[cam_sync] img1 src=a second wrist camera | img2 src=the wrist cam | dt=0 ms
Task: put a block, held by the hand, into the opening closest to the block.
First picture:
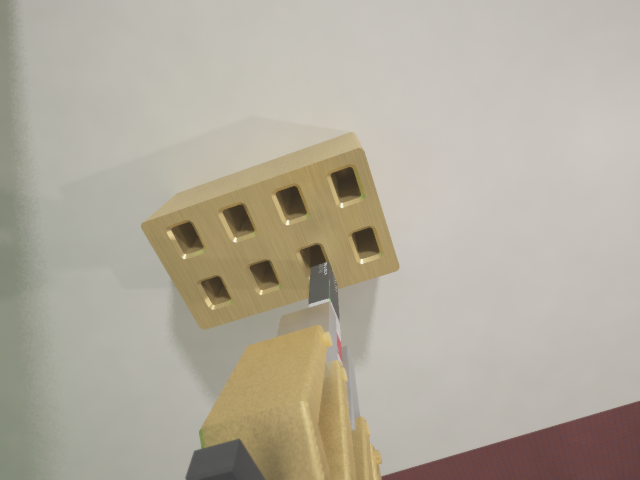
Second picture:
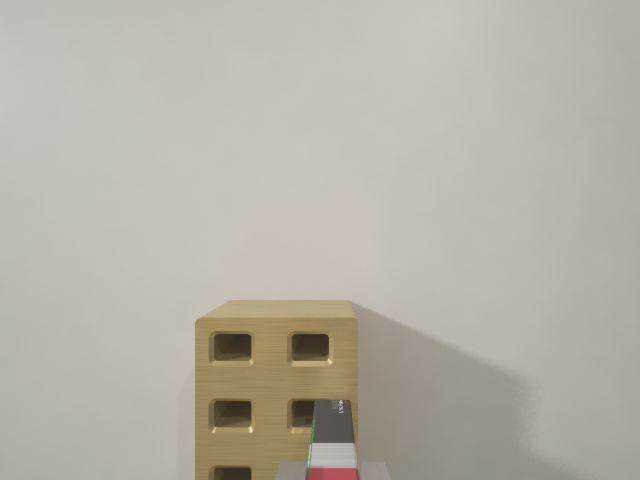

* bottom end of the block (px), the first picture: (324, 276)
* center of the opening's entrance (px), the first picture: (314, 261)
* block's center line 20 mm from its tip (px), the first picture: (324, 295)
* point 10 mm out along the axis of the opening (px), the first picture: (313, 270)
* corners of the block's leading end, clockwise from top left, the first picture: (310, 267), (328, 261), (337, 285), (319, 290)
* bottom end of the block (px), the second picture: (332, 412)
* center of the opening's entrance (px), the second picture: (310, 415)
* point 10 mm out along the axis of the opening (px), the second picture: (308, 426)
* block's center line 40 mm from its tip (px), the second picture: (332, 464)
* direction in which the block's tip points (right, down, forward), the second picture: [0.00, 0.00, 1.00]
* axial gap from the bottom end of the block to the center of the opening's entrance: 1.2 mm
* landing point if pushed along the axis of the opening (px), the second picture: (332, 410)
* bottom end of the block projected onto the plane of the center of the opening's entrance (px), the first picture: (324, 275)
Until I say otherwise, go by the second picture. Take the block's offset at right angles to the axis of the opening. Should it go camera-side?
No.
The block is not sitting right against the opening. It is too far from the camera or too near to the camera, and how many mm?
Too near to the camera, by 2.9 mm.
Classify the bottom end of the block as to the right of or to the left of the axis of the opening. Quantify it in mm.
right, 9.8 mm
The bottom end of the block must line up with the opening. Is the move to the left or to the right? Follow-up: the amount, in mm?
left, 9.8 mm
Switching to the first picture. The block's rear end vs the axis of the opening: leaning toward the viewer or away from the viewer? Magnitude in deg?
0 deg
